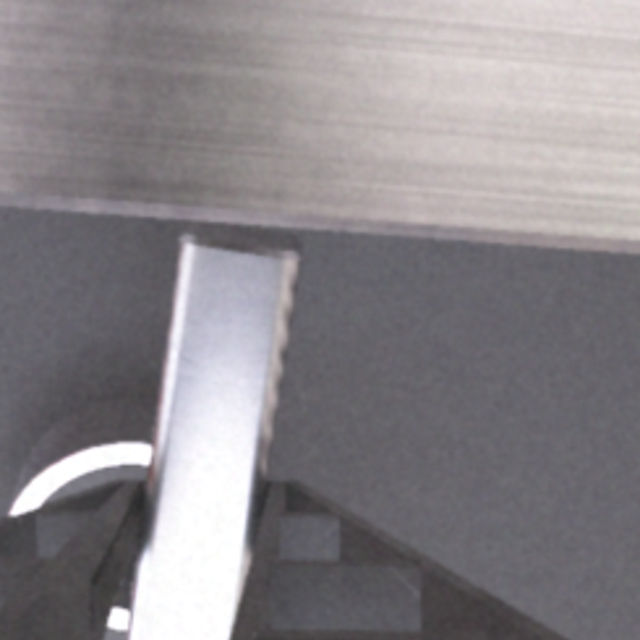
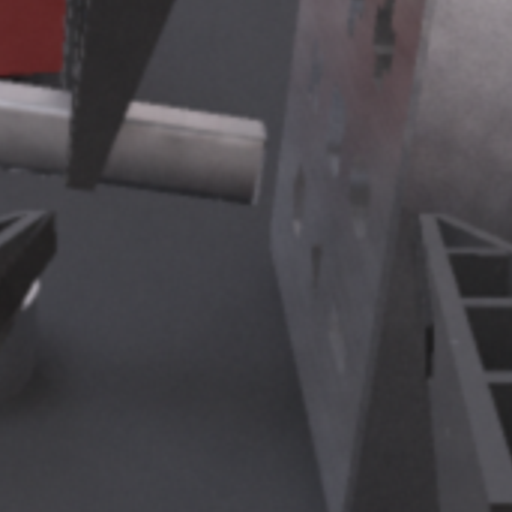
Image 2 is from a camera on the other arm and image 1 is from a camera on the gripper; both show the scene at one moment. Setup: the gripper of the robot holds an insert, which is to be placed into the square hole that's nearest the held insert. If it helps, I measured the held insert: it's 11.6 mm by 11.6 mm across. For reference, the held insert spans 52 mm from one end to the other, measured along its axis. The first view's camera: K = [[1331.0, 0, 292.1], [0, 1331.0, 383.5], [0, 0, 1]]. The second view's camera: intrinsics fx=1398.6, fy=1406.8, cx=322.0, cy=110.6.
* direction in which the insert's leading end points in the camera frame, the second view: [0.98, 0.15, 0.13]
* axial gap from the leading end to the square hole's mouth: 12.0 mm

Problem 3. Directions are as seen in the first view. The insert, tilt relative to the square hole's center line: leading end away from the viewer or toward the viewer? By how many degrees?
4 degrees away

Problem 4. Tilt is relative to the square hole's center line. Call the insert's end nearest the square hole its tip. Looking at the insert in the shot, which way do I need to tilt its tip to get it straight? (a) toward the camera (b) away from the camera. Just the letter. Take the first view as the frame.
a
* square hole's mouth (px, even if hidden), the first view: (228, 115)
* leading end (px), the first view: (244, 235)
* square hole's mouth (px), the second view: (335, 130)

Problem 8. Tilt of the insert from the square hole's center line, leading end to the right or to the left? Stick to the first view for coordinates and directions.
right
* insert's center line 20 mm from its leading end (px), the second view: (137, 145)
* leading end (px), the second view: (260, 163)
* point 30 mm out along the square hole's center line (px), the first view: (205, 430)
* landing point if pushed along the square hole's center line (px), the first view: (254, 108)

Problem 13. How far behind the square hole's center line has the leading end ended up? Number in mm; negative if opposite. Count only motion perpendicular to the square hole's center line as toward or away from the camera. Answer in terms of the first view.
5.7

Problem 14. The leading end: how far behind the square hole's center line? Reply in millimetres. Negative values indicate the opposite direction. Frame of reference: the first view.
5.7

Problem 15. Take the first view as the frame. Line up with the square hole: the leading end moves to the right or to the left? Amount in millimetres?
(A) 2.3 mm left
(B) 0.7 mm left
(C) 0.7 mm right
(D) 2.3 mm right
A

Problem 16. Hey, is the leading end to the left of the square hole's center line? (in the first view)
no
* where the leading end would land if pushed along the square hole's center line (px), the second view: (333, 168)
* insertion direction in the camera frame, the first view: [0.09, -0.94, -0.33]
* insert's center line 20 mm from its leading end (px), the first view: (214, 432)
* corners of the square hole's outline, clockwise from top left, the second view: (334, 78), (347, 108), (335, 184), (324, 151)
